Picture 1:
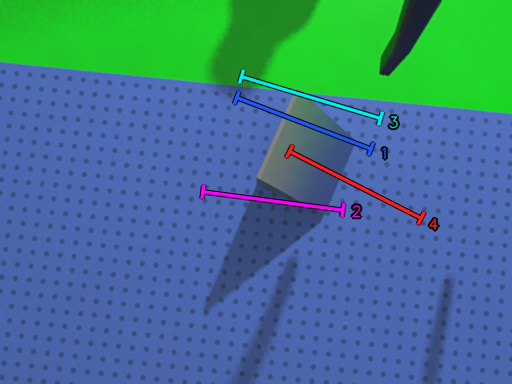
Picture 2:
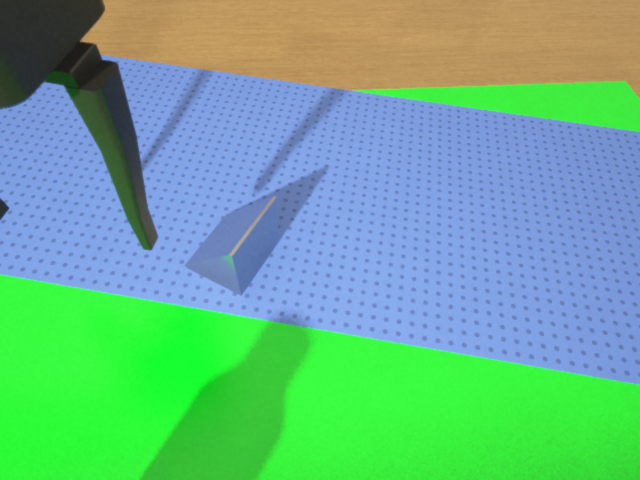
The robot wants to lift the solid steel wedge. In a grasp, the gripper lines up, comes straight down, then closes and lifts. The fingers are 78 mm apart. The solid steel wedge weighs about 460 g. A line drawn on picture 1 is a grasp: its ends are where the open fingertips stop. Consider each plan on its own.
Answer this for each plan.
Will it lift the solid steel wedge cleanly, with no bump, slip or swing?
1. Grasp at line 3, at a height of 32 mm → No
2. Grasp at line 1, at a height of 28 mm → No
